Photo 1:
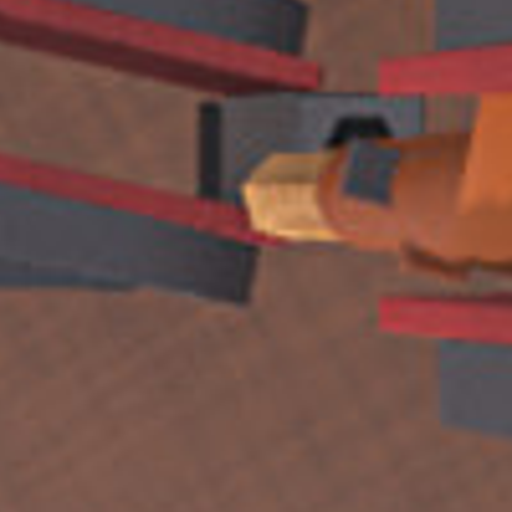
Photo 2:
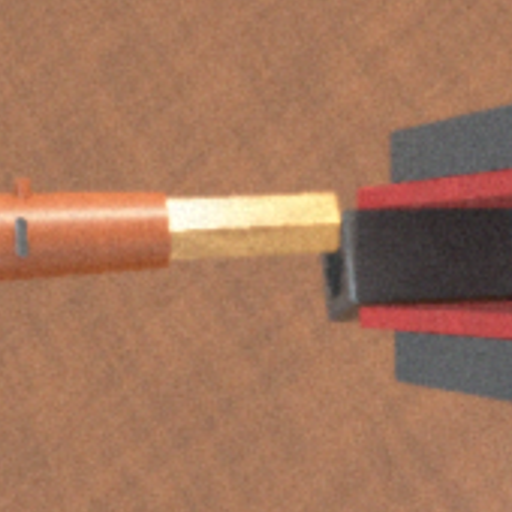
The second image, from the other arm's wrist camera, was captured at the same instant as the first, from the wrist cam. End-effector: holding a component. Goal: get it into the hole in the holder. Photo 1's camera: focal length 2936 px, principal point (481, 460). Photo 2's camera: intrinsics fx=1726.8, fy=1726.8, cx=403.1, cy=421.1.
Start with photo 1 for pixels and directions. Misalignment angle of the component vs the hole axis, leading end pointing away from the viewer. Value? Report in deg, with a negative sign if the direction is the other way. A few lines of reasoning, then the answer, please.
If it were straight, the component would be seen about 19° from end-on
It's seen about 21° from end-on
Its rear end leans 21 - 19 = 2° away from the viewer, so its leading end points toward the viewer
So: -2
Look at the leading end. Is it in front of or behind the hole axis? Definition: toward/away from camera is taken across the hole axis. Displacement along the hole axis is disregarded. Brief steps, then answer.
Photo 1: leading end at (281, 196), hole at (362, 156)
Photo 2: leading end at (332, 222), hole at (334, 267)
Let g be the gap along the axis, d the offset away from photo 1's camera, and s the offset downward in photo 1
s ≈ 2.7 mm
In photo 1 it looks -5.9 mm out along the axis: 0.36 g + 0.93 d - 0.02 s = -5.9
In photo 2 it looks -0.1 mm out along the axis: 0.96 g + 0.26 d + 0.06 s = -0.1
Solving: g = 1.6 mm, d = -6.9 mm
So: in front
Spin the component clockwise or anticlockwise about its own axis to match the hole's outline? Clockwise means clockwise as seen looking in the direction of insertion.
anticlockwise
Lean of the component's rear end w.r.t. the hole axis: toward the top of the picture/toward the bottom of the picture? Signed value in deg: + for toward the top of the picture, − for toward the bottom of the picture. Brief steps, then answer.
Leading end at (281, 196)
30 mm back along its center line: (458, 195)
If it were straight, that would be at (442, 195)
The difference has a component of 0.0 px toward the bottom of the picture
At about 16.29 px/mm, that's 0.0 / 16.29 = 0.0 mm
Its rear end leans asin(0.0 / 30) = 0° that way
So: 0
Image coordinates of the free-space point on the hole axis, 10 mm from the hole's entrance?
(413, 154)
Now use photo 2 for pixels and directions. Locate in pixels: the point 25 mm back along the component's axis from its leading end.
(66, 234)
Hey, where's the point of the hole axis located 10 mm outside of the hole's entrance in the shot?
(235, 271)
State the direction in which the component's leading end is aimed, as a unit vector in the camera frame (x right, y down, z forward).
[0.96, -0.08, 0.27]
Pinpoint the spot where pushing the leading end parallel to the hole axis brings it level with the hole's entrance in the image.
(349, 221)
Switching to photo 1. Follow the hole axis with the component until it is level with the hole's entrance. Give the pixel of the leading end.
(273, 196)
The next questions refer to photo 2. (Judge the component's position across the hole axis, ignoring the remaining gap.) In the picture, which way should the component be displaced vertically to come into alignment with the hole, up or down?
Down
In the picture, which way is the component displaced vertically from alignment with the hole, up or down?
Up
